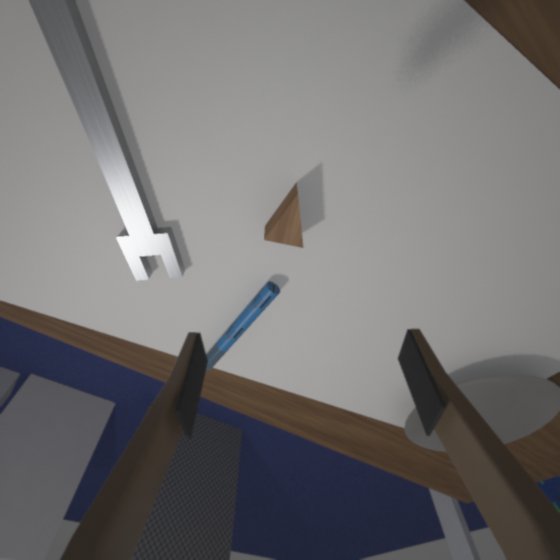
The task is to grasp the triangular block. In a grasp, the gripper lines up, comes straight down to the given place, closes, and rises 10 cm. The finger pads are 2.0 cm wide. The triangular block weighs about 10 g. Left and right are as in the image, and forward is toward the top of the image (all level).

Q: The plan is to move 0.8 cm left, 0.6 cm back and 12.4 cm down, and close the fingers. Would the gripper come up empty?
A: No.
